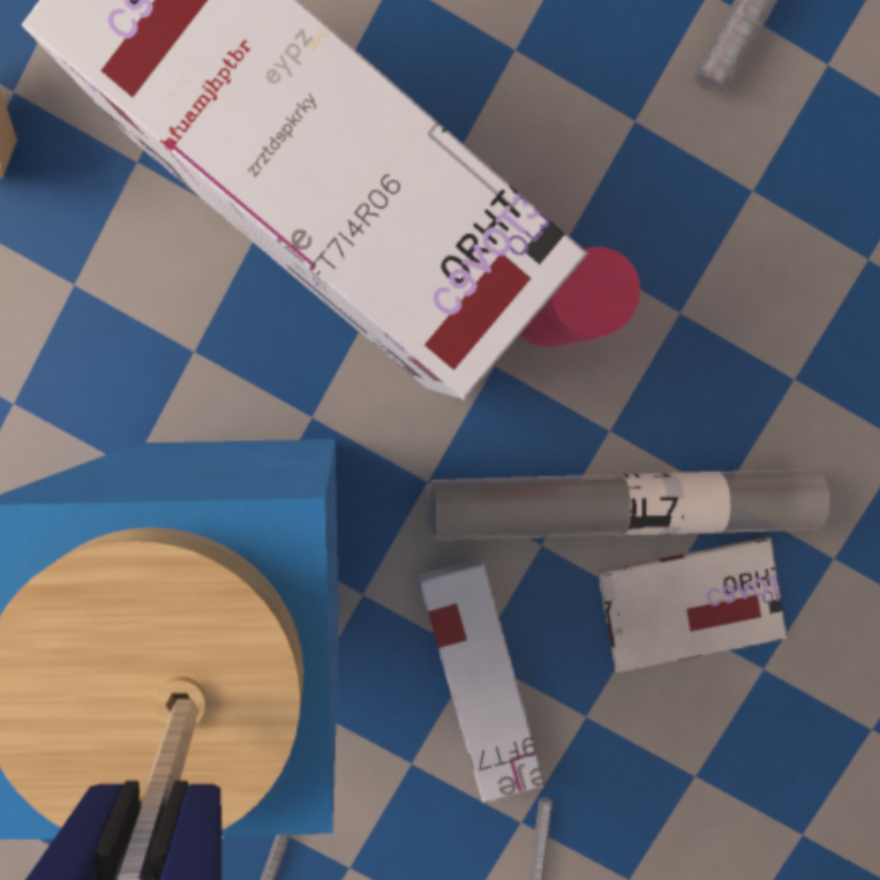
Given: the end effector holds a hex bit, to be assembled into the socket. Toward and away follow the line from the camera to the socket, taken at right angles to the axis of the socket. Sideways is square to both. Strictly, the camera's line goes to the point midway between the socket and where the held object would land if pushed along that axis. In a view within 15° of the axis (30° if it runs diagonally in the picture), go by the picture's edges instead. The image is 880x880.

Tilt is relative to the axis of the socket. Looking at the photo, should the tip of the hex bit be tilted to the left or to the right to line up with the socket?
To the right.

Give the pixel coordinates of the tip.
(185, 709)

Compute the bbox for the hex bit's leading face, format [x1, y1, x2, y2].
[172, 698, 198, 720]

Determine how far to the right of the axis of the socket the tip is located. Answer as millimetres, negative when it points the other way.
1.1

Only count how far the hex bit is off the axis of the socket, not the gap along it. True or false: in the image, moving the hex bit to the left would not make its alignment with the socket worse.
True

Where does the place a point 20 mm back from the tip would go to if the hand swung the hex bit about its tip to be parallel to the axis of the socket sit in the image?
(158, 767)

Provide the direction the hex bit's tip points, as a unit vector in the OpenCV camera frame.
[-0.03, -0.21, 0.98]

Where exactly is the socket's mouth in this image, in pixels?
(180, 704)

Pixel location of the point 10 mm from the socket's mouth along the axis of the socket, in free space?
(167, 730)

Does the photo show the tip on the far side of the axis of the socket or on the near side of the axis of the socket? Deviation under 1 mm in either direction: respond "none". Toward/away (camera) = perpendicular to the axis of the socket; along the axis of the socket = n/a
near side

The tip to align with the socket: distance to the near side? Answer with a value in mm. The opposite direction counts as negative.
-1.3

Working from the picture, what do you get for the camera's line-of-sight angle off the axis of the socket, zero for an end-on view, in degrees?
23

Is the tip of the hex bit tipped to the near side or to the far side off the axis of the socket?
near side

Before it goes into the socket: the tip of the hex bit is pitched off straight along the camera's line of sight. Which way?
Toward the lens

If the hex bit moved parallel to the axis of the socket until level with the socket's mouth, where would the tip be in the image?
(189, 700)

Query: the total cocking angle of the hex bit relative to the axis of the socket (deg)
5
